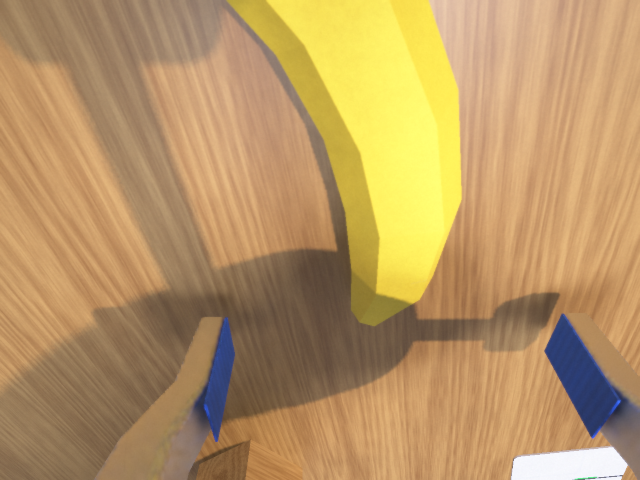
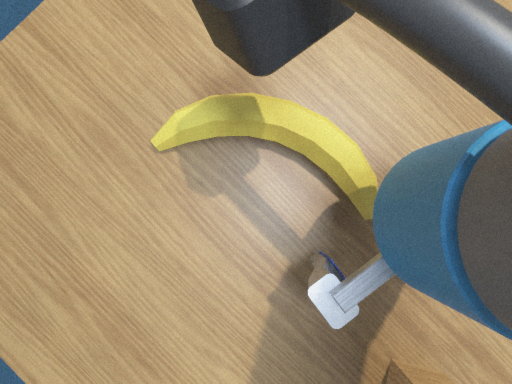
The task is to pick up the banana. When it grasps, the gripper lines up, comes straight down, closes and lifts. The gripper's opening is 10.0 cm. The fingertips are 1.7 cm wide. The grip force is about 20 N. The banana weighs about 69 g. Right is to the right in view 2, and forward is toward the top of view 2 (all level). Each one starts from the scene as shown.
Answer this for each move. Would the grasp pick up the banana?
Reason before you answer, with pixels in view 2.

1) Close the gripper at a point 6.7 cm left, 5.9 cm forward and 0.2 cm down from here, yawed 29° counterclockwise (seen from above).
Open fingertips: (254, 193) and (314, 60)
Their height above the table: 0.8 cm
Way in: clear.
The fingers overlap it by 1.7 cm from their tips.
Width at the pads: 3.0 cm
Once gripped, the pads press on it about 5° from head-on.
Weight: about 69 g
Center of mass: (278, 135), 1.0 cm horizontally from the middle of where it's gripped
The pads can hold that.
Answer: Yes.

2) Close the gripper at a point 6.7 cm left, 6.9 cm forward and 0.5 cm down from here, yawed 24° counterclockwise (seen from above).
Open fingertips: (248, 177) and (318, 51)
Their height above the table: 0.5 cm
Way in: clear.
The fingers overlap it by 2.0 cm from their tips.
Width at the pads: 3.1 cm
Once gripped, the pads press on it about 5° from head-on.
Weight: about 69 g
Center of mass: (278, 135), 1.0 cm horizontally from the middle of where it's gripped
The pads can hold that.
Answer: Yes.

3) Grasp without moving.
Open fingertips: (327, 261) and (447, 169)
Their height above the table: 1.0 cm
Way in: clear.
The fingers overlap it by 0.1 cm from their tips.
They meet a corner or a slope.
That's too steep for friction to hold.
Answer: No.

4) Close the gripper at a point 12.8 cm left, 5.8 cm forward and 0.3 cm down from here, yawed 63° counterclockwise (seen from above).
Open fingertips: (182, 57) and (206, 201)
Their height above the table: 0.8 cm
Way in: clear.
The fingers overlap it by 1.5 cm from their tips.
Width at the pads: 2.6 cm
Once gripped, the pads press on it about 5° from head-on.
Weight: about 69 g
Center of mass: (278, 135), 5.9 cm horizontally from the middle of where it's gripped
The pads can hold that.
Answer: Yes.

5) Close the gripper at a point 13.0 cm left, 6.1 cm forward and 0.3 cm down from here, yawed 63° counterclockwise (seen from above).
Open fingertips: (180, 52) and (204, 196)
Their height above the table: 0.7 cm
Way in: clear.
The fingers overlap it by 1.6 cm from their tips.
Width at the pads: 2.6 cm
Once gripped, the pads press on it about 5° from head-on.
Weight: about 69 g
Center of mass: (278, 135), 6.0 cm horizontally from the middle of where it's gripped
The pads can hold that.
Answer: Yes.
